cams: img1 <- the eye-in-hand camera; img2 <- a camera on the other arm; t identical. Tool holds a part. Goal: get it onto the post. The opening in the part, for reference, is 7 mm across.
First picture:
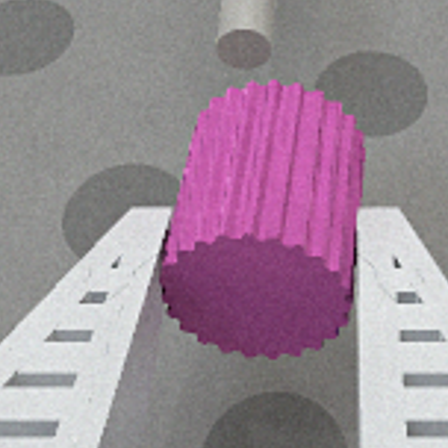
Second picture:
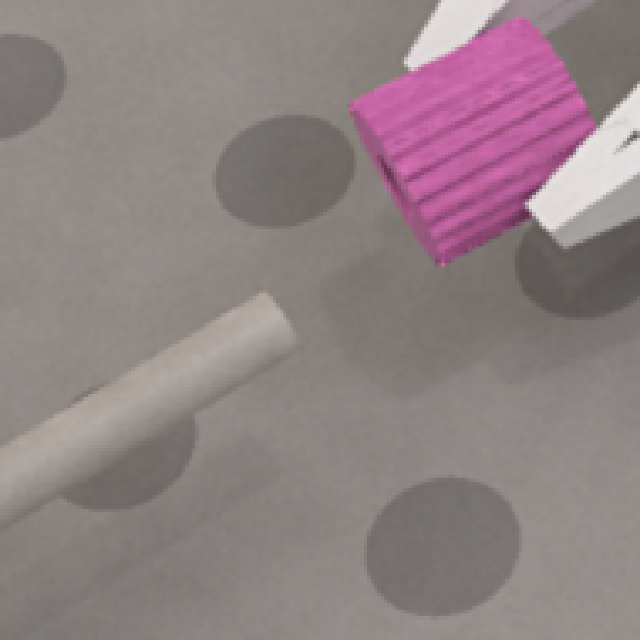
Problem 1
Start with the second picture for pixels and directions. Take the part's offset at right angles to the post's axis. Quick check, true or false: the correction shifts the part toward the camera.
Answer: True
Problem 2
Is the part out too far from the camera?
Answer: Yes
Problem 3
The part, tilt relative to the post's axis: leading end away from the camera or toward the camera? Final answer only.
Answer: away
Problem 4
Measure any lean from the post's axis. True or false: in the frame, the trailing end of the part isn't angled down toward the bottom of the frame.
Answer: False
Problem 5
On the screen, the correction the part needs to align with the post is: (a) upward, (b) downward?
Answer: (b) downward
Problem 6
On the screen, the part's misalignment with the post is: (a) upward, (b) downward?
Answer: (a) upward
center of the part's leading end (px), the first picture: x=279, y=143
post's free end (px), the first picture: x=244, y=49
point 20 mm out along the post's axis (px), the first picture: x=231, y=187
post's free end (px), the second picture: x=282, y=320
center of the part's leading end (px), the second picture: x=395, y=185
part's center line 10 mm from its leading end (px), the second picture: x=483, y=138
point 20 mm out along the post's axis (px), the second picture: x=458, y=214
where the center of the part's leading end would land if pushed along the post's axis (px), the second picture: x=250, y=270
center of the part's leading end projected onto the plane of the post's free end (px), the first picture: x=285, y=33
